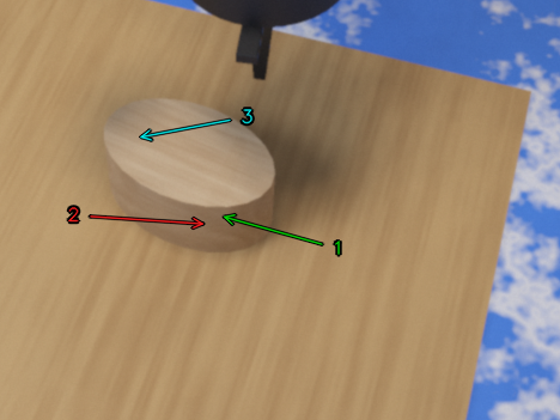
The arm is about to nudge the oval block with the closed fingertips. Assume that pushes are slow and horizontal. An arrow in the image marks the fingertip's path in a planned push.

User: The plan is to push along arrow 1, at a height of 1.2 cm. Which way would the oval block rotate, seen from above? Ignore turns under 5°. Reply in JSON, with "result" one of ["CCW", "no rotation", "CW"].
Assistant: {"result": "CW"}
